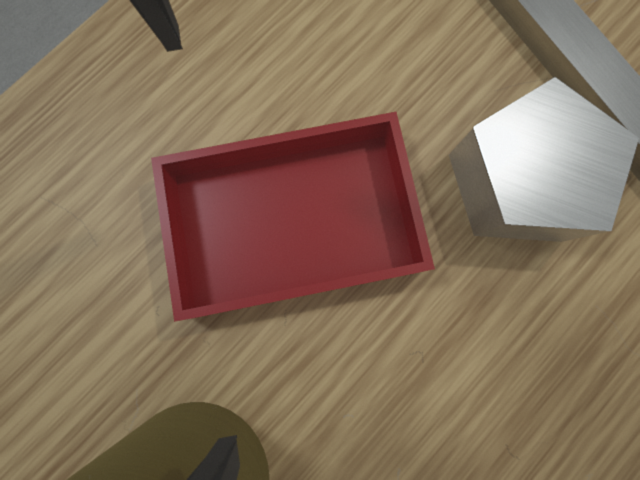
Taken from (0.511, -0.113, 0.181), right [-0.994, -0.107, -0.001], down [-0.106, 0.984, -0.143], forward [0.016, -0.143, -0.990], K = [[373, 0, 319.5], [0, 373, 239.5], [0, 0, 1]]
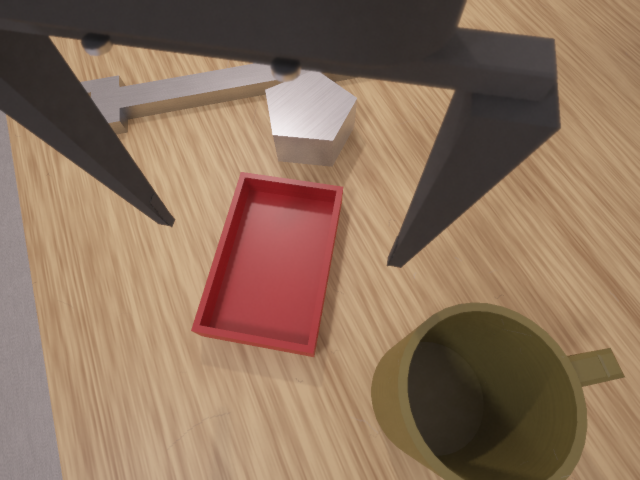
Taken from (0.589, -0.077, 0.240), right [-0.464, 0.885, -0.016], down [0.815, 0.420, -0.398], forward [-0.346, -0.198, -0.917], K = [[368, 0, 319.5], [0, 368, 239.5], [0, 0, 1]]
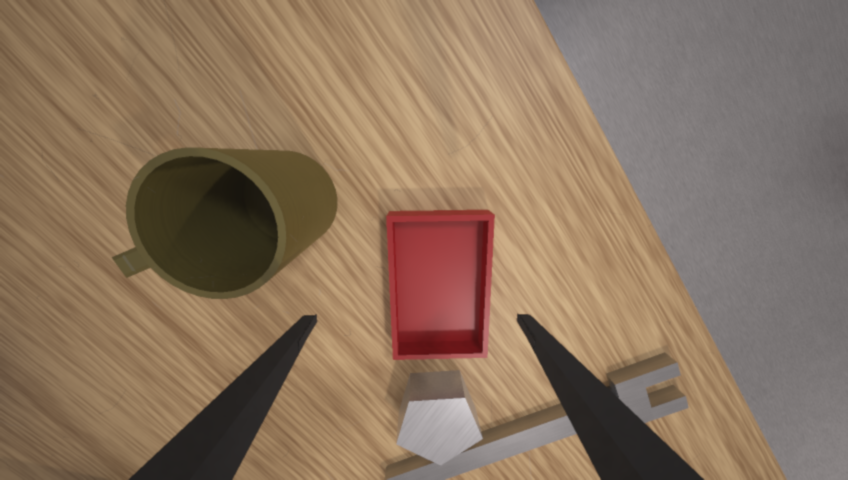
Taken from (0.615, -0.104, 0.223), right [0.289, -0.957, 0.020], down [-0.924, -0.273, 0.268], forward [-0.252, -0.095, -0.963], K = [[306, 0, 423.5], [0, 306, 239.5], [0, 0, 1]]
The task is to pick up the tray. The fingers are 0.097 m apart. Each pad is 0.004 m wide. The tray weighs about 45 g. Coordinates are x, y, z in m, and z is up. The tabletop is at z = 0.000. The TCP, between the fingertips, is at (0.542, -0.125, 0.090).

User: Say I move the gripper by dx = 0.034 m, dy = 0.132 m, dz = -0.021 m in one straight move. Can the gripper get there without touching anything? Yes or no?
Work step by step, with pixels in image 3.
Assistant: Path of the gripper's tip: (417, 317) to (174, 167)
Height above the table: 0.090 m to 0.069 m
After 0.025 m, a finger hits the mug at (254, 289).
Answer: No

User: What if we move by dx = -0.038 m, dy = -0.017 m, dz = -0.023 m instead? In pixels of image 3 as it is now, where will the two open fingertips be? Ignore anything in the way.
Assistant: (345, 359) and (508, 358)

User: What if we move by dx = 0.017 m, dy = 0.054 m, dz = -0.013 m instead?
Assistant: (224, 247) and (421, 247)

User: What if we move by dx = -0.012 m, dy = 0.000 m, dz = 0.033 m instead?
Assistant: (283, 388) and (531, 386)

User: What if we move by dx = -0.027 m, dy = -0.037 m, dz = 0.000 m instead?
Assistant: (377, 380) and (563, 378)

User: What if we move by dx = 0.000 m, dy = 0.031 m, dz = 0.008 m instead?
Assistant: (241, 310) and (458, 309)

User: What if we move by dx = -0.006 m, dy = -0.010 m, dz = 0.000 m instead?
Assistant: (334, 333) and (530, 332)

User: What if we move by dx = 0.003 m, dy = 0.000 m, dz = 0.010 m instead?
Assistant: (311, 323) and (525, 322)

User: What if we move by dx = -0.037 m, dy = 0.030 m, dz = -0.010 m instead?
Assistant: (253, 353) and (433, 352)
